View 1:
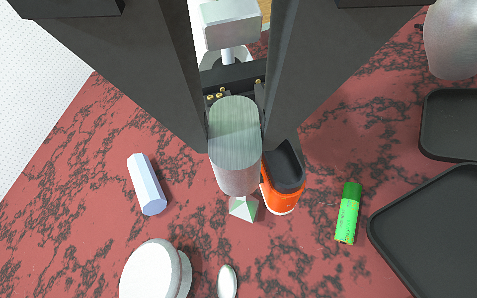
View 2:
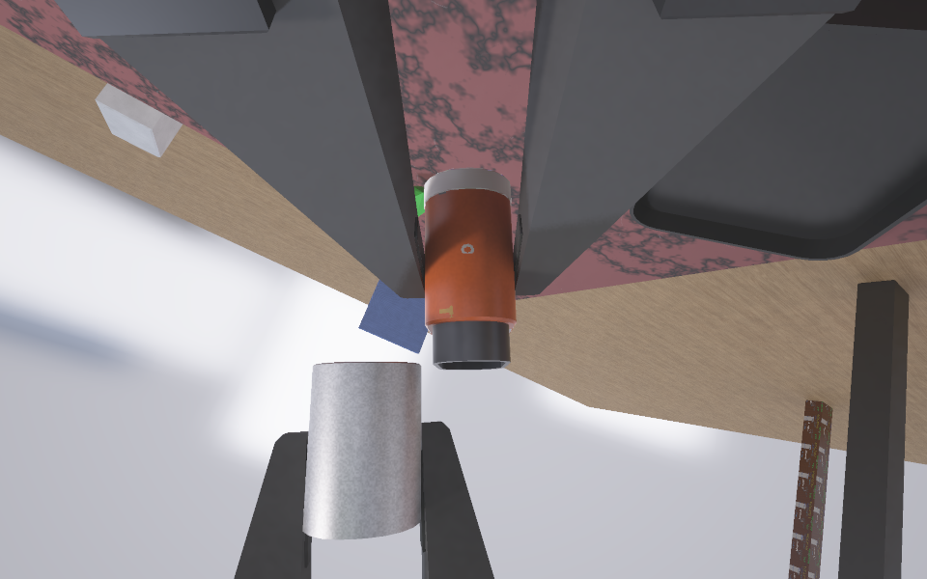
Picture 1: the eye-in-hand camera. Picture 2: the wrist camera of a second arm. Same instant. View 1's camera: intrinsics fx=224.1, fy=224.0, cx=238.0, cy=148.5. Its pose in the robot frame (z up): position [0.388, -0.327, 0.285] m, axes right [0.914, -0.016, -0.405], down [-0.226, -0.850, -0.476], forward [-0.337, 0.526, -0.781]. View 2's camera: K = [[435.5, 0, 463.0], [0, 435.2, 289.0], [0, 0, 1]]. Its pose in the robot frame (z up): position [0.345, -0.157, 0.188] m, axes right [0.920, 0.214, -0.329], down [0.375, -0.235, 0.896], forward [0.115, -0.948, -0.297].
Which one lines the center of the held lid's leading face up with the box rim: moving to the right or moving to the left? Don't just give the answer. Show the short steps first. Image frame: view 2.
Leading end at (369, 367), box rim at (471, 366)
Gap along the axis ≈ 0.2 mm
Pushed straight on, it lands at (369, 367)
Its miss has a component of 102.6 px to the left
Scale that way ≈ 4.06 px/mm
Offset = 102.6 / 4.06 = 25.3 mm
Answer: right
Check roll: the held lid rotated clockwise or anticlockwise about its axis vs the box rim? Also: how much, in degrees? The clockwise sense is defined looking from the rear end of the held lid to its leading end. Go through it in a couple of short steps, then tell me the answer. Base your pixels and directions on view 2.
Across its leading end, its midline runs from (318, 368) to (417, 367)
Matched to the box rim, that would run from (320, 368) to (417, 366)
So it's rolled about 12° clockwise
Answer: clockwise, 12°
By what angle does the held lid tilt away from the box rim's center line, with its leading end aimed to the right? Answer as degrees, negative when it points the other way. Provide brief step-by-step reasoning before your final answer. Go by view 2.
Leading end at (369, 367)
30 mm back along its center line: (365, 502)
If it were straight, that would be at (364, 502)
The difference has a component of 0.0 px to the right
At about 4.51 px/mm, that's 0.0 / 4.51 = 0.0 mm
Its rear end leans asin(0.0 / 30) = 0° that way
Answer: 0
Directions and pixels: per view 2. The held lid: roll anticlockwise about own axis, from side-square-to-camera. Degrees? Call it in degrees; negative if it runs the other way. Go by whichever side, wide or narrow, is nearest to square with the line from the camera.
1
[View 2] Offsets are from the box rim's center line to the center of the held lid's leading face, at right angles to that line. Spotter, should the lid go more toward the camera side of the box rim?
No
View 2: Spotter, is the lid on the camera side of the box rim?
Yes
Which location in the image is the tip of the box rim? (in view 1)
(282, 159)
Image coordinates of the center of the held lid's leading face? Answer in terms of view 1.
(238, 162)
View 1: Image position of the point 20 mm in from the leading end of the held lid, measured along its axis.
(235, 142)
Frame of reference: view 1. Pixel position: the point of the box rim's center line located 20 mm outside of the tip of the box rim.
(287, 139)
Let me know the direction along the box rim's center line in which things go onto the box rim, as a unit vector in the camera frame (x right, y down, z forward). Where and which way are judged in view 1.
[0.05, 0.53, 0.85]
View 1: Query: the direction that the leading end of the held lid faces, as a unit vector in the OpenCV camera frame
[0.05, 0.52, 0.85]
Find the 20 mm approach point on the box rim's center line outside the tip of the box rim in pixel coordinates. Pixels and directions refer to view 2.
(473, 449)
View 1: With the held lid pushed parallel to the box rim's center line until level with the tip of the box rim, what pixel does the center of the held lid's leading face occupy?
(238, 162)
